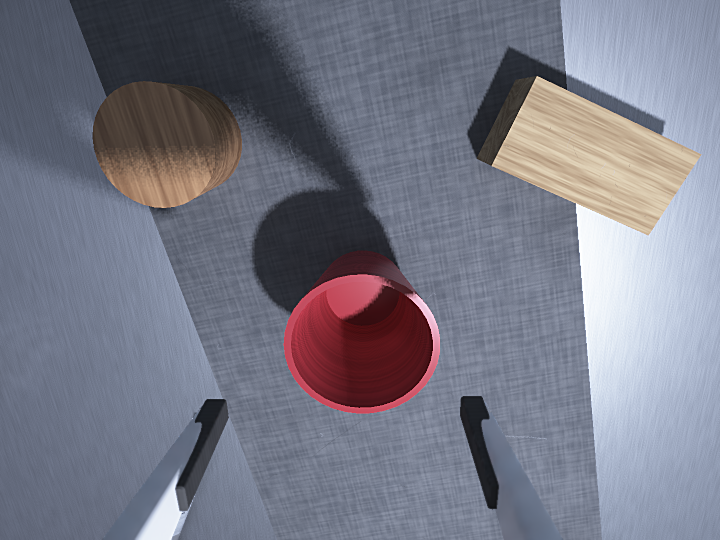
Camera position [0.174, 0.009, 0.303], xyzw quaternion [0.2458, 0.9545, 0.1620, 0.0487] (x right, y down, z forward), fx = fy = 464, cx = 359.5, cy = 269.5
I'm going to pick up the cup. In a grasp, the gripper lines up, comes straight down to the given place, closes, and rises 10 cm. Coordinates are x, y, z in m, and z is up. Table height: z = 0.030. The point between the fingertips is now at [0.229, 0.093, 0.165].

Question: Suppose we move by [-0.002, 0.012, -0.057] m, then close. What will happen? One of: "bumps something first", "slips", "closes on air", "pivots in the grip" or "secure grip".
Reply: closes on air
